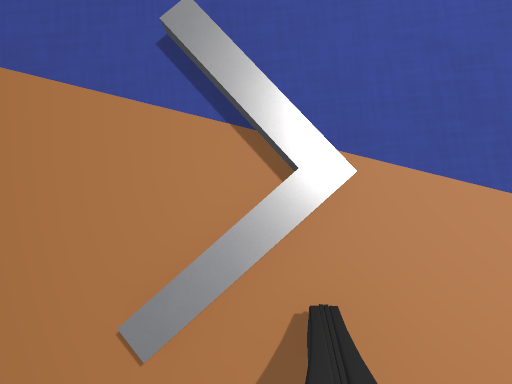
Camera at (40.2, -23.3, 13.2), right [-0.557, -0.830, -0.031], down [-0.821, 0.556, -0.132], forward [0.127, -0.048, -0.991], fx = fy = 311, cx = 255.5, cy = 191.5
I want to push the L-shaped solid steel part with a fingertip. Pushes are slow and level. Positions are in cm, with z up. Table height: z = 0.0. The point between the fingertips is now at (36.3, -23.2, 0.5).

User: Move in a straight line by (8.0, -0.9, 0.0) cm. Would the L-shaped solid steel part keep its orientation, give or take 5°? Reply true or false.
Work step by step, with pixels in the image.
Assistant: The push goes from (321, 320) to (226, 141).
In the image, it goes mostly up.
The center of mass is at (241, 171).
The push's line passes through the center of mass.
Pushing up, through the center of mass, slides it with almost no turn.
Answer: true
